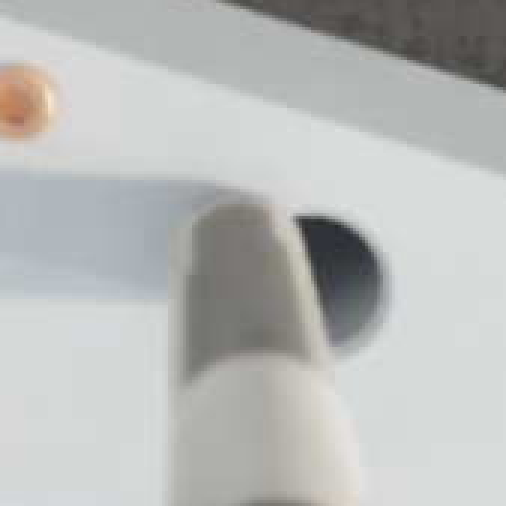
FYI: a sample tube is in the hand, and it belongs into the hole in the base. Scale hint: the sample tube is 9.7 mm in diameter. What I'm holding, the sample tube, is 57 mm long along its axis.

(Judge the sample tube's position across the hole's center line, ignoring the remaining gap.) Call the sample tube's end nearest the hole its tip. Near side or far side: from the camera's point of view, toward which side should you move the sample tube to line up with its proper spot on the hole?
Far side
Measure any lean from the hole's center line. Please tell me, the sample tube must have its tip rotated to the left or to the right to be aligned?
To the right.
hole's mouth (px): [309, 287]
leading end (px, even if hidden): [236, 250]
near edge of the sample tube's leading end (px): [253, 194]
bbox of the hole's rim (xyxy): [238, 217, 381, 355]
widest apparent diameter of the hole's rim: 145 px
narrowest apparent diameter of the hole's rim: 137 px
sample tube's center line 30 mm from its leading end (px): [259, 455]
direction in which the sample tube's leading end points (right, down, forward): [-0.11, -0.15, 0.98]
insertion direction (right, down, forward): [0.07, -0.14, 0.99]
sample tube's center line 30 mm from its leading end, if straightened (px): [155, 448]
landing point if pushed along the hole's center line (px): [238, 246]
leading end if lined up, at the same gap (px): [308, 291]
